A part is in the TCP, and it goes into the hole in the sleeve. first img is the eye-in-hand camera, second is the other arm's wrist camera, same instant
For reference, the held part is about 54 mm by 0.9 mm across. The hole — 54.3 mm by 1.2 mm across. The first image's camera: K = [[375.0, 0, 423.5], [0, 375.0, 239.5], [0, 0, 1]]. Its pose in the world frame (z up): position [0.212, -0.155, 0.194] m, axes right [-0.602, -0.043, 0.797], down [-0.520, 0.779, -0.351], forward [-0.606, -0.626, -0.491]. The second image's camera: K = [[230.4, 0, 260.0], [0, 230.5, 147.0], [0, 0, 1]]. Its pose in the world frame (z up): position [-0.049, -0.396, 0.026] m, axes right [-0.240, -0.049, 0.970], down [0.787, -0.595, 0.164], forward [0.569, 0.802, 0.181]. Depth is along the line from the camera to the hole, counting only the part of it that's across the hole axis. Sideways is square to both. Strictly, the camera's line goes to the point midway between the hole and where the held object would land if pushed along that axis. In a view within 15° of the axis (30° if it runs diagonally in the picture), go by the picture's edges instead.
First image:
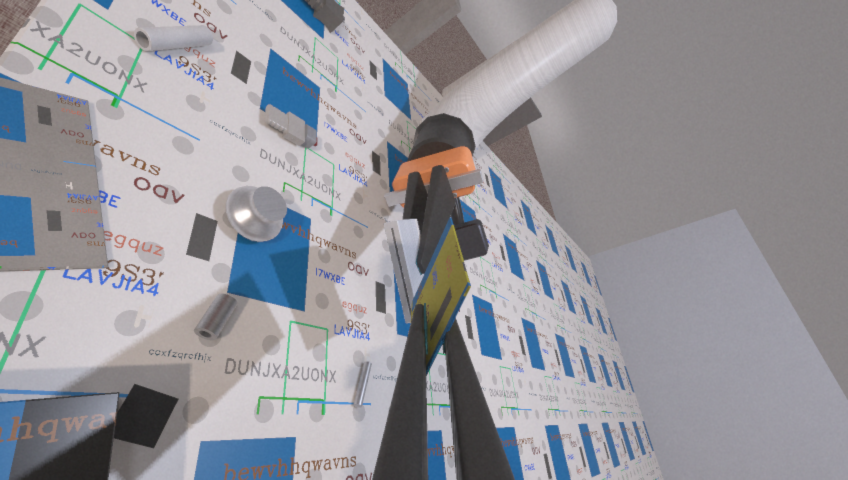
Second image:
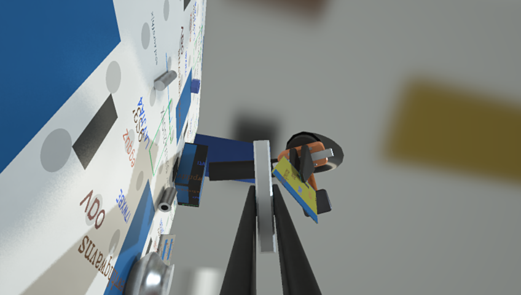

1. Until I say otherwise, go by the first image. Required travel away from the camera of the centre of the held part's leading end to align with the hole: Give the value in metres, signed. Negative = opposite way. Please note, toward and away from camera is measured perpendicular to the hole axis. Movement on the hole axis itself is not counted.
0.0237
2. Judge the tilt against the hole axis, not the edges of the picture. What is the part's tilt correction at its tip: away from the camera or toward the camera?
The tip needs 8° toward the camera.
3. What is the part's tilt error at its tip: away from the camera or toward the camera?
The tip is off by 8° away from the camera.
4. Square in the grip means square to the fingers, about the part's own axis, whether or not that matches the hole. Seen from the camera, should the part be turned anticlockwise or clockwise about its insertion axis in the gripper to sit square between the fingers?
Anticlockwise
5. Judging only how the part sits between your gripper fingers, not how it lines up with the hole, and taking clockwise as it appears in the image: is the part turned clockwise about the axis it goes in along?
Yes
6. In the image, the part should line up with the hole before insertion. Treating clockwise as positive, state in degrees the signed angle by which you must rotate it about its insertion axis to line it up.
-37°
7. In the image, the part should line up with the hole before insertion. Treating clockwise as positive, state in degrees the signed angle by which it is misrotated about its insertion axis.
+37°
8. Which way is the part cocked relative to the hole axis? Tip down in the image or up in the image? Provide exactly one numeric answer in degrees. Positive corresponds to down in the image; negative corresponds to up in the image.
-19
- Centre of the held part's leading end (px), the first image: (430, 261)
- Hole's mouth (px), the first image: (401, 272)
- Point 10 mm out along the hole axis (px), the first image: (395, 275)
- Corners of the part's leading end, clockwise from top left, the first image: (448, 219), (450, 219), (414, 300), (412, 299)
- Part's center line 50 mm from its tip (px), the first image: (433, 303)
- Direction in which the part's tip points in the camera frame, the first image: [0.00, -0.31, 0.95]
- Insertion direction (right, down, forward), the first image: [0.27, -0.08, 0.96]
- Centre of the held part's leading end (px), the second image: (294, 197)
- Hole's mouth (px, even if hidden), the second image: (264, 194)
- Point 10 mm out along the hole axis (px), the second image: (264, 193)
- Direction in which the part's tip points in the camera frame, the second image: [-0.21, 0.11, -0.97]
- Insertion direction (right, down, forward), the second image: [-0.02, -0.19, -0.98]
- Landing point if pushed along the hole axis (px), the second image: (296, 198)
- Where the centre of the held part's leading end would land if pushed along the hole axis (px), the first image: (436, 258)
